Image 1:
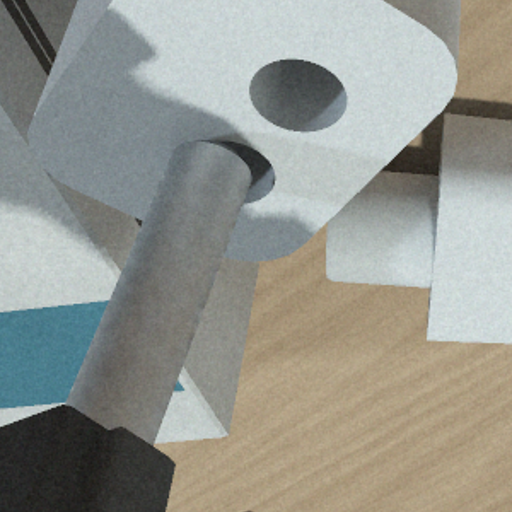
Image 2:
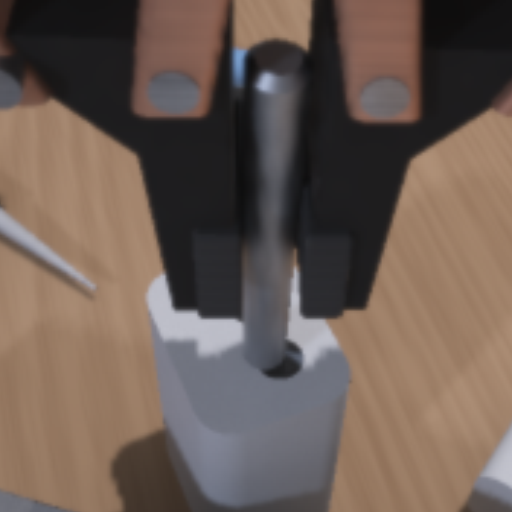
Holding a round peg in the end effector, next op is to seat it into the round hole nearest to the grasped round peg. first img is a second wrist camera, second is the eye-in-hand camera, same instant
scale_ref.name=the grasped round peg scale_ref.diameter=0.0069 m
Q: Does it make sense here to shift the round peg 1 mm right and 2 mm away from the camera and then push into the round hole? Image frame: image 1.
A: No. Swing the round peg's tail end 7 degrees right and 8 degrees toward the camera, pivoting on its leading end. Then make that move, and push it straight in.
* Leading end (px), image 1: [216, 157]
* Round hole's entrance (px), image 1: [229, 173]
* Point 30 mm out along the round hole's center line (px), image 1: [164, 476]
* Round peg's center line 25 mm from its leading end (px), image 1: [112, 416]
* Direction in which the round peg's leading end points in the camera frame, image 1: [0.16, -0.81, 0.57]
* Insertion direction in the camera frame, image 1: [0.00, -0.76, 0.65]
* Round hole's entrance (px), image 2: [279, 358]
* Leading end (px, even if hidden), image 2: [264, 353]
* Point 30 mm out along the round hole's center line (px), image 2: [285, 232]
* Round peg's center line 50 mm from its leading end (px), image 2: [273, 171]
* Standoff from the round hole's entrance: 1 mm
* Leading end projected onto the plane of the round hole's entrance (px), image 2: [264, 355]
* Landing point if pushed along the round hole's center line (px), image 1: [217, 152]
